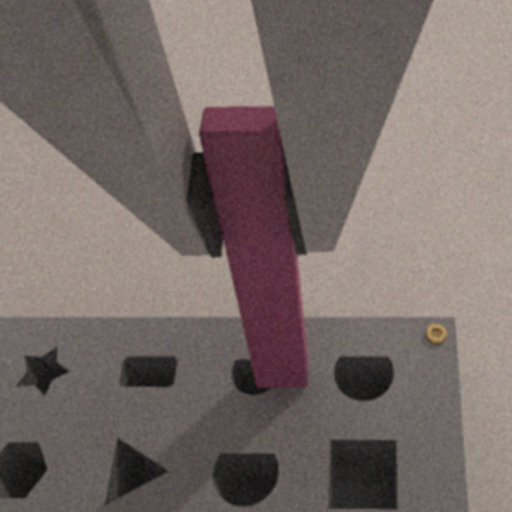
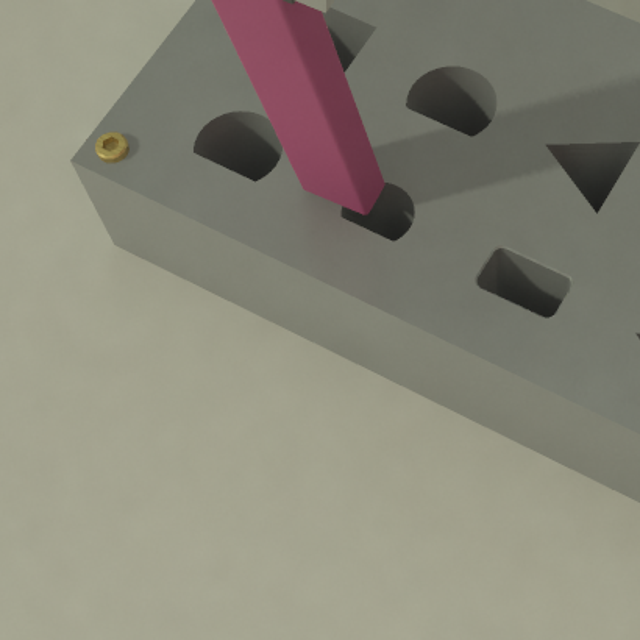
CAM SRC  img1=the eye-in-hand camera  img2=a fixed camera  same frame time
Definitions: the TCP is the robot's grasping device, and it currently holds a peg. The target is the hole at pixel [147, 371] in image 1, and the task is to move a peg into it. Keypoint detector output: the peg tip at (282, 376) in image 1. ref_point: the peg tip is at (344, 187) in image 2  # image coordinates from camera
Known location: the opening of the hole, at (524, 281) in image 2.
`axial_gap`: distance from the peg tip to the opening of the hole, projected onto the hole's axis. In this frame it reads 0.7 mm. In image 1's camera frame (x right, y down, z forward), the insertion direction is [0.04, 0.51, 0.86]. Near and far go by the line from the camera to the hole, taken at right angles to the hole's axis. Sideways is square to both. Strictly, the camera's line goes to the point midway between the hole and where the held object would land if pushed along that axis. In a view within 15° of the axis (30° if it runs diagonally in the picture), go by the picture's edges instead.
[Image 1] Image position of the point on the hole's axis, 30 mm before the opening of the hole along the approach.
(111, 322)
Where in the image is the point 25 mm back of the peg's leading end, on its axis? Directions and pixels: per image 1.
(274, 326)
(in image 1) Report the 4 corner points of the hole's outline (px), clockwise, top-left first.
(123, 356), (177, 356), (172, 387), (117, 386)
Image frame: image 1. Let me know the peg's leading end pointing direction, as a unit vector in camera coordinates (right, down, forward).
[0.01, 0.61, 0.79]
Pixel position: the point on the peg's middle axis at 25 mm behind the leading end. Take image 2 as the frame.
(311, 110)
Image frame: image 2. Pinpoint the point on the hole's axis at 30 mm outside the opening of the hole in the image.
(523, 182)
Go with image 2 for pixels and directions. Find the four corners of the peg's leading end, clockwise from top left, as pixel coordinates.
(322, 161), (382, 185), (366, 213), (306, 188)
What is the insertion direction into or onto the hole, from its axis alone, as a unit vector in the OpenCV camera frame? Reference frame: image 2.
[0.01, 0.39, 0.92]
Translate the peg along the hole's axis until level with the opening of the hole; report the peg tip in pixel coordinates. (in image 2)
(344, 189)
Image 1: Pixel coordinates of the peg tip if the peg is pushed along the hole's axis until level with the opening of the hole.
(283, 377)
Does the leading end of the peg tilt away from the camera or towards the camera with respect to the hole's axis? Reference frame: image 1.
Towards
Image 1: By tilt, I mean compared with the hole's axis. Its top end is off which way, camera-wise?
Away from the camera.
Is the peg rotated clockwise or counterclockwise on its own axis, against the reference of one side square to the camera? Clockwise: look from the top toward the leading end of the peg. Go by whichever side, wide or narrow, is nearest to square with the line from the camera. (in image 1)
Clockwise
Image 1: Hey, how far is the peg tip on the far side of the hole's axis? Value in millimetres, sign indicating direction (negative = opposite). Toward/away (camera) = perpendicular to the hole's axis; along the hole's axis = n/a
-20.9
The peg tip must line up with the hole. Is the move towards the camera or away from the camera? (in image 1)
Away
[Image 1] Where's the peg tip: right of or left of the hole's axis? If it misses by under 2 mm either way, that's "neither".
Right
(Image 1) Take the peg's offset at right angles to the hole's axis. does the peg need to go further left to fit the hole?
yes
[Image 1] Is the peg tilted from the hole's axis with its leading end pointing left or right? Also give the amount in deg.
Left, 5 degrees
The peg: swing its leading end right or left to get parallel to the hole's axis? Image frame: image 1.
Right
